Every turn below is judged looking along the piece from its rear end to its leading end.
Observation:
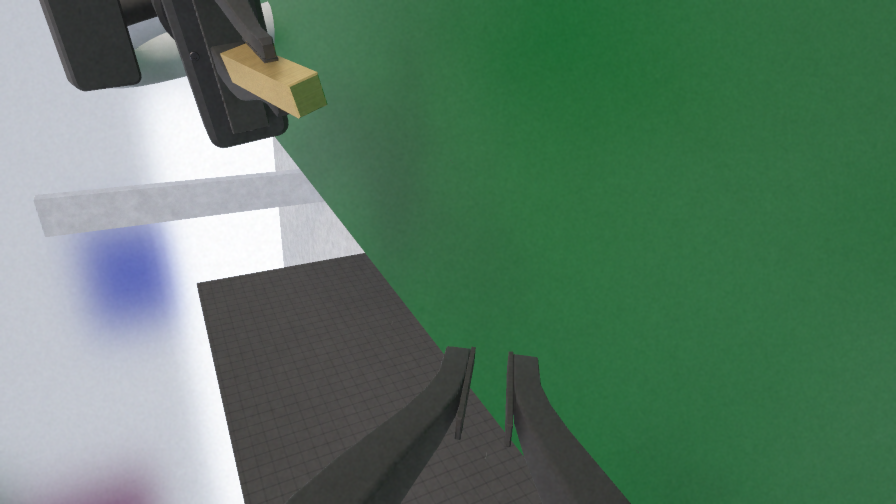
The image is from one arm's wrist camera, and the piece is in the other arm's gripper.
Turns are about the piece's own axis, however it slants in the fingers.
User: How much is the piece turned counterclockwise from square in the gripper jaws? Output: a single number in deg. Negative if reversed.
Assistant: -8
